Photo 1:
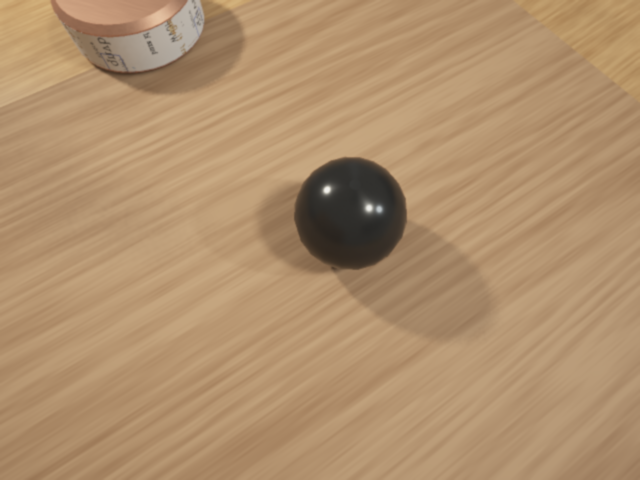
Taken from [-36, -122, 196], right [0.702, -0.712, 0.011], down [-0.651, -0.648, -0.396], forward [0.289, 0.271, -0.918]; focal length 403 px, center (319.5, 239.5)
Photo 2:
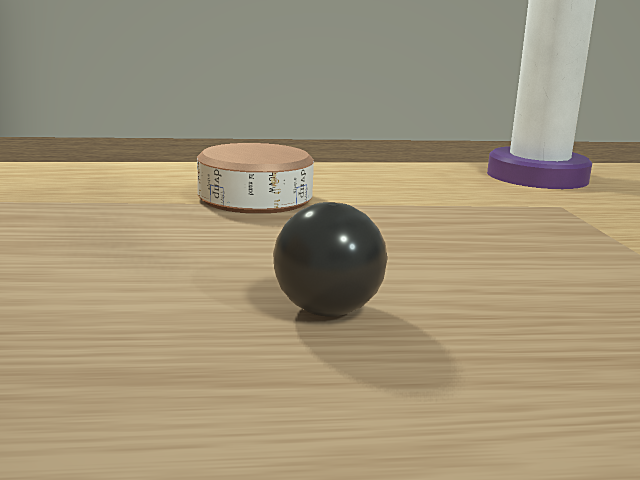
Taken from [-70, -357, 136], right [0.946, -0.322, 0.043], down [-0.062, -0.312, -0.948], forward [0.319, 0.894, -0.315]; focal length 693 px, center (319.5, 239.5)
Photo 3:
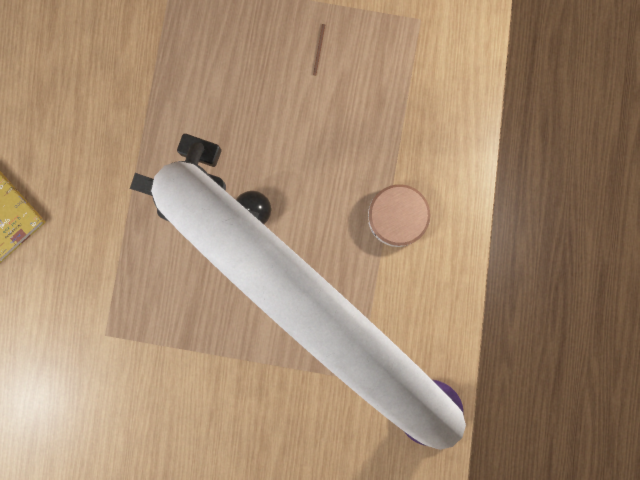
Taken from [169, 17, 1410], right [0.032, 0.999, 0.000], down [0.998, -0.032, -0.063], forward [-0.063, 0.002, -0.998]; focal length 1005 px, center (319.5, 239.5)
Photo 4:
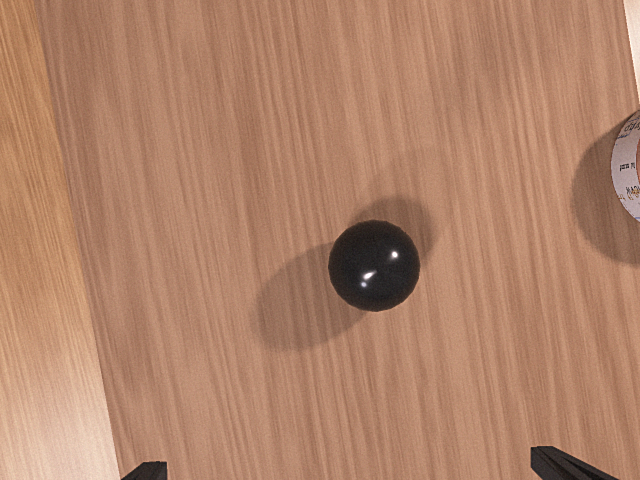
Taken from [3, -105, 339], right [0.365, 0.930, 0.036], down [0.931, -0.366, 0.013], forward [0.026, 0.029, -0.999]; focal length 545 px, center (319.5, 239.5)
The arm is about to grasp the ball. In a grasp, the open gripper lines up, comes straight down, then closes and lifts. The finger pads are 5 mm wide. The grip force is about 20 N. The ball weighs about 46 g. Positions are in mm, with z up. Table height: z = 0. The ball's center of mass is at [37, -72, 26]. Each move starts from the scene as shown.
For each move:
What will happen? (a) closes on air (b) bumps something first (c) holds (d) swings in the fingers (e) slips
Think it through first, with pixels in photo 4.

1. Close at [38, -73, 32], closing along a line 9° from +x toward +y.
Open fingertips: [339, 206] and [410, 330]
Their height above the table: 32 mm
Way in: clear.
The fingers overlap it by 21 mm from their tips.
Width at the pads: 50 mm
Once gripped, the pads press on it about 10° from head-on.
Weight: about 46 g
Center of mass: [373, 265], 1 mm horizontally from the middle of where it's gripped
The pads can hold that.
Answer: c

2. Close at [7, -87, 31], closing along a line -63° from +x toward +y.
Open fingertips: [284, 281] and [379, 173]
Their height above the table: 31 mm
Way in: clear.
Between the pads: nothing. They close 5 mm to the side of it.
Answer: a

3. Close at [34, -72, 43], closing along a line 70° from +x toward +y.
Open fingertips: [302, 264] and [450, 260]
Their height above the table: 43 mm
Way in: clear.
The fingers overlap it by 10 mm from their tips.
They meet a corner or a slope.
That's too steep for friction to hold.
Answer: e

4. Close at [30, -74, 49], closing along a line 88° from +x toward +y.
Open fingertips: [300, 282] and [442, 232]
Their height above the table: 49 mm
Way in: clear.
The fingers overlap it by 4 mm from their tips.
They meet a corner or a slope.
That's too steep for friction to hold.
Answer: e

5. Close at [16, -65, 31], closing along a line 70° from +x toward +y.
Open fingertips: [302, 229] and [444, 225]
Their height above the table: 31 mm
Way in: clear.
The fingers overlap it by 13 mm from their tips.
They meet a corner or a slope.
That's too steep for friction to hold.
Answer: e
